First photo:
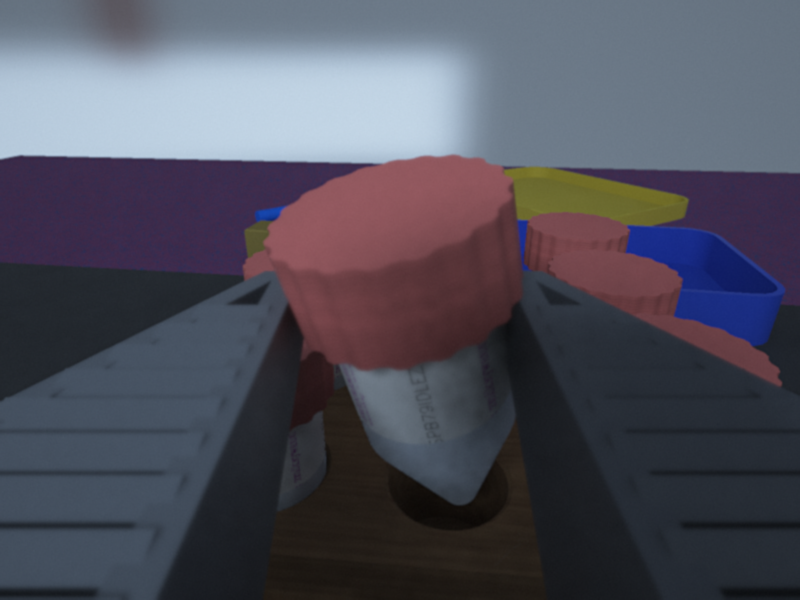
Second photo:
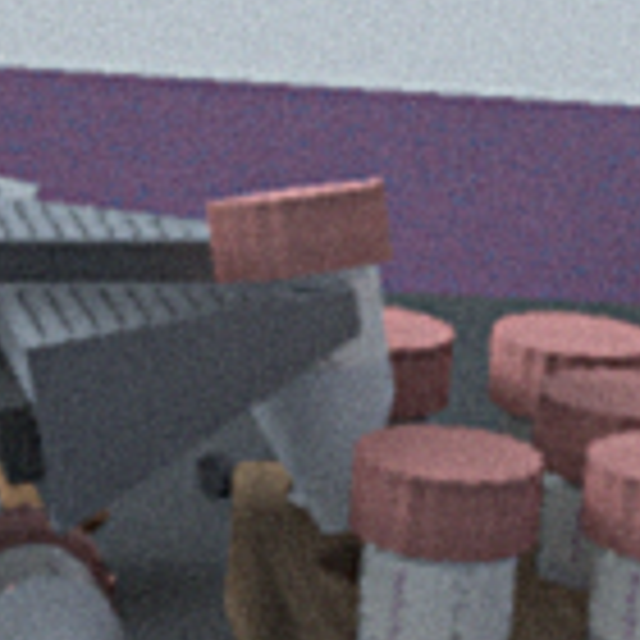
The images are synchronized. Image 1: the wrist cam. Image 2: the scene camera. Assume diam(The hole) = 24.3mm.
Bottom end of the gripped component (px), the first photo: x=460, y=490
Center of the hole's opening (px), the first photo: x=447, y=477
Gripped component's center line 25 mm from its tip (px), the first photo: x=434, y=391
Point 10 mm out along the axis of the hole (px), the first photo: x=449, y=438
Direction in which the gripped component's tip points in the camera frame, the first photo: [0.22, 0.81, 0.55]
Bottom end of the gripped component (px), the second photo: x=339, y=528
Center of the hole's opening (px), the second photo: x=392, y=564
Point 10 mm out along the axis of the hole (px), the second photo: x=397, y=508
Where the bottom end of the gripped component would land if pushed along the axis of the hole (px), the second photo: x=336, y=567
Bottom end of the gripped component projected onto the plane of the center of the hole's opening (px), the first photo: x=458, y=517
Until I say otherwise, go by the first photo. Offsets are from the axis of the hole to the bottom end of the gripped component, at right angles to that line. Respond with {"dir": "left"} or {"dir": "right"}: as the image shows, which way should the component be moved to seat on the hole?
{"dir": "left"}
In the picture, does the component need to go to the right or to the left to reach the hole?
It needs to go to the left.
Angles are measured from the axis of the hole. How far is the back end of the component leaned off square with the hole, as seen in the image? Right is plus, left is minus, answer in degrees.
-11°
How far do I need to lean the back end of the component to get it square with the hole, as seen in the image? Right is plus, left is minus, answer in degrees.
11°
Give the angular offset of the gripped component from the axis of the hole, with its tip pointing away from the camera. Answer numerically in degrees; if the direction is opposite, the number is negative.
11
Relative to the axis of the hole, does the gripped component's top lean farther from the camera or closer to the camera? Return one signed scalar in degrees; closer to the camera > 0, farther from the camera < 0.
11
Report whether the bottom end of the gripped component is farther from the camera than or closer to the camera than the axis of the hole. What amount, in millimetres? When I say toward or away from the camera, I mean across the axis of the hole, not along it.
9.7 mm closer
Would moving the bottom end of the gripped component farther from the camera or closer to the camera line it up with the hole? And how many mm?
9.7 mm farther
